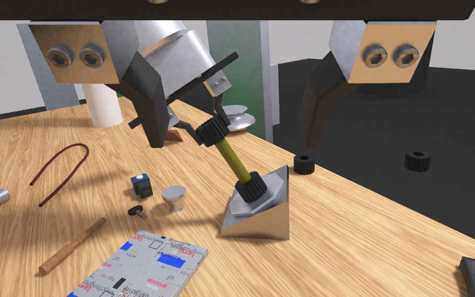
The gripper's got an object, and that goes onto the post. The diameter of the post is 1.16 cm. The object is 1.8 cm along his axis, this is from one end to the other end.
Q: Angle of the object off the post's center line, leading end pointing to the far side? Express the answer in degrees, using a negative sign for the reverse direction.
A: 0
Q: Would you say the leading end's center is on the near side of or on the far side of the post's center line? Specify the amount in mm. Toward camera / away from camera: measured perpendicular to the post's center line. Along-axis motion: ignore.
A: Unclear from this view: somewhere between 5 mm to the near side and 14 mm to the far side. I'd look again from closer, or from another side.
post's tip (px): [219, 140]
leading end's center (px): [218, 138]
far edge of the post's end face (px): [218, 139]
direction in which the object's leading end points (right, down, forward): [0.54, 0.80, 0.26]
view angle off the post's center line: 78 deg
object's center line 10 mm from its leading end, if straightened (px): [212, 130]
